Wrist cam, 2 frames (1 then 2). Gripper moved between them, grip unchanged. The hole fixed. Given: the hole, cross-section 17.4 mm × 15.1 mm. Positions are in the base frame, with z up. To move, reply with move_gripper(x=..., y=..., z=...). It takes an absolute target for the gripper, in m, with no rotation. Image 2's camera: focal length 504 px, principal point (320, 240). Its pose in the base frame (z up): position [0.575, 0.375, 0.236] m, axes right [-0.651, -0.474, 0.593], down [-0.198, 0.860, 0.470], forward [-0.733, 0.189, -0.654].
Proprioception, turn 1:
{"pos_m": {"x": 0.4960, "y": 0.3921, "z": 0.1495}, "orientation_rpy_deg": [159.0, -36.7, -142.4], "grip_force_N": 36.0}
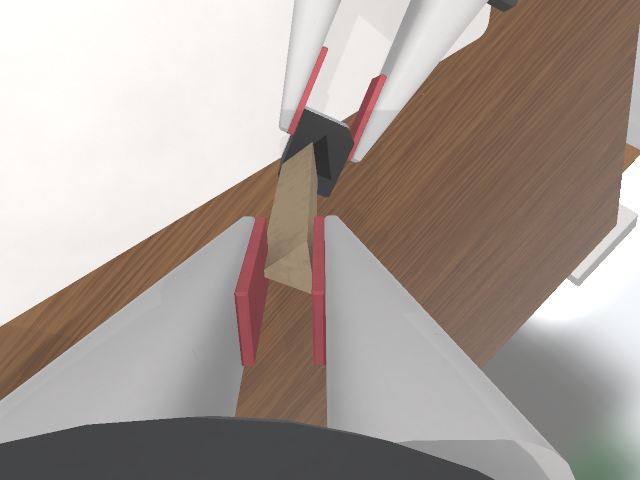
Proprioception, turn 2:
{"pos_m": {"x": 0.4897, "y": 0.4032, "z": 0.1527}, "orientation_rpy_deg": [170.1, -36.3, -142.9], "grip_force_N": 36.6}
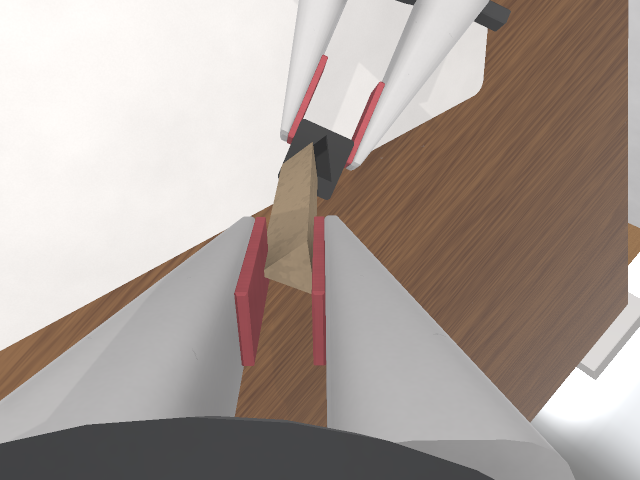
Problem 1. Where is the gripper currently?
{"x": 0.4897, "y": 0.4032, "z": 0.1527}
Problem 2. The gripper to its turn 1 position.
move_gripper(x=0.4960, y=0.3921, z=0.1495)
